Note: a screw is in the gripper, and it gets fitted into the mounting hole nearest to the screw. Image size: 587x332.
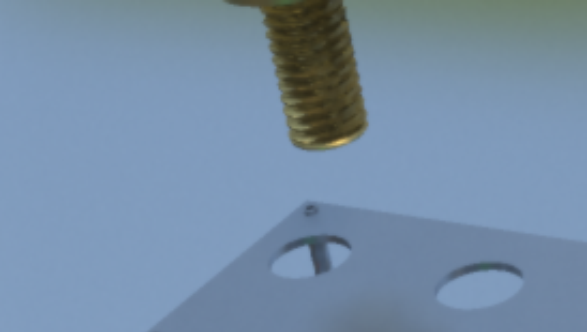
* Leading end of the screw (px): (329, 133)
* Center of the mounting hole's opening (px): (309, 256)
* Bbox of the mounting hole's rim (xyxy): [268, 235, 351, 277]
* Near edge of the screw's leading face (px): (333, 148)
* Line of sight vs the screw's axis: 66°
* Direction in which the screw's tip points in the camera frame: [0.21, 0.79, 0.57]
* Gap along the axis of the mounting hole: 29.3 mm
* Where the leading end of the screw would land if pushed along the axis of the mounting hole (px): (352, 239)
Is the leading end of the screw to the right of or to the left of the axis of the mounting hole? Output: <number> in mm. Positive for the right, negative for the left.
11.2
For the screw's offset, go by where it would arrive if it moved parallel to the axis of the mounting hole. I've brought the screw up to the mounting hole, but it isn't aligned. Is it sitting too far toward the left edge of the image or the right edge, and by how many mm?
The right edge, 11.2 mm
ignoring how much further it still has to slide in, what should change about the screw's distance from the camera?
make it closer
